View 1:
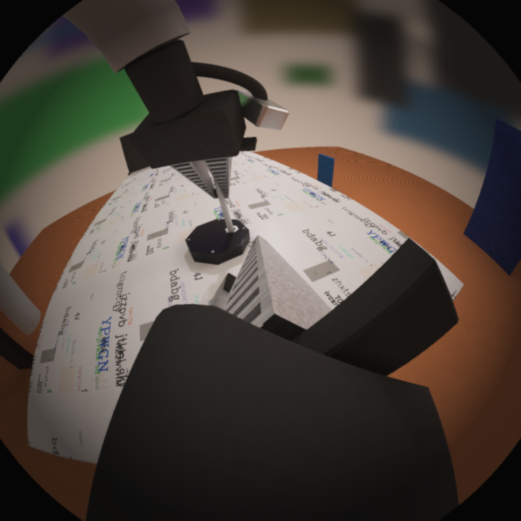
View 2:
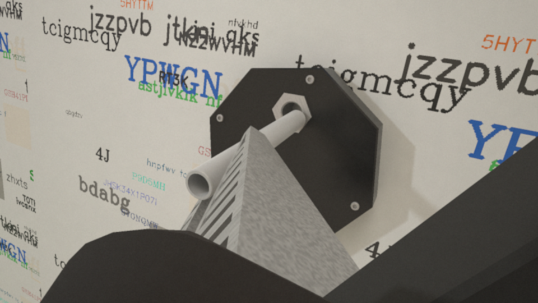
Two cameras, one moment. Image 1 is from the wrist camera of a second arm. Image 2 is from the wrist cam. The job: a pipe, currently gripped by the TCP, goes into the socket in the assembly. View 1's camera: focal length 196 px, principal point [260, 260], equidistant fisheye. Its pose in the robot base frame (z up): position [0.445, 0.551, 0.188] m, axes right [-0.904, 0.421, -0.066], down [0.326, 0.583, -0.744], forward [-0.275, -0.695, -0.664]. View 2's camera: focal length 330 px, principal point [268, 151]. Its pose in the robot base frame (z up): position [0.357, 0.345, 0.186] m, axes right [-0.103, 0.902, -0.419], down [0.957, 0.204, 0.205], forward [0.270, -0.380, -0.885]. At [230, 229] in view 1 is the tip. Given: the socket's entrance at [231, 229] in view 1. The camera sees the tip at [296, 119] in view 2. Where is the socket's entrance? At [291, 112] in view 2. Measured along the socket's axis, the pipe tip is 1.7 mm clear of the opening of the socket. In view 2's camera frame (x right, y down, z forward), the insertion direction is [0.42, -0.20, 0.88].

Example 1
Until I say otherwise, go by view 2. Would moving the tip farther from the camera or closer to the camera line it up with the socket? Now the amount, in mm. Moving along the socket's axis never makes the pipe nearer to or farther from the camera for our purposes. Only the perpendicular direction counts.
3 mm farther
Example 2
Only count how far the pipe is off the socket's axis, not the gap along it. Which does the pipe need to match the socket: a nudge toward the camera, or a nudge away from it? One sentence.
It needs a nudge away from the camera.
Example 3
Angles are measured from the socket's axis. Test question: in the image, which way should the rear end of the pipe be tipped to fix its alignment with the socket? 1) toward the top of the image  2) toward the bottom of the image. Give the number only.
1
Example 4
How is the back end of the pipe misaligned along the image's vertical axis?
Tilted down
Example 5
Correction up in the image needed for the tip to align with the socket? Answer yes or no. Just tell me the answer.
Yes
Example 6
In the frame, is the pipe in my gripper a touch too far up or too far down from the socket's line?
down
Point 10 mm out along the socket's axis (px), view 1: [230, 223]
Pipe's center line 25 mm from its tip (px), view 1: [227, 217]
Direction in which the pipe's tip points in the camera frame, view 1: [0.14, 0.69, 0.71]
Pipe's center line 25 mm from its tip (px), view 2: [279, 130]
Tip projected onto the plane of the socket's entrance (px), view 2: [297, 118]
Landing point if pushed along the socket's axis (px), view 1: [231, 230]
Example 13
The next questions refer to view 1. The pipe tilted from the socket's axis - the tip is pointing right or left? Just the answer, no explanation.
Right
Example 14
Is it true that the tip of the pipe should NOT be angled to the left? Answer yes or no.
no
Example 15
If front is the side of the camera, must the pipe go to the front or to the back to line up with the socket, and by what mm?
To the back, 5 mm.
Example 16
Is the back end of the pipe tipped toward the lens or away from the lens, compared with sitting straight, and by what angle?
Toward the lens, 3°
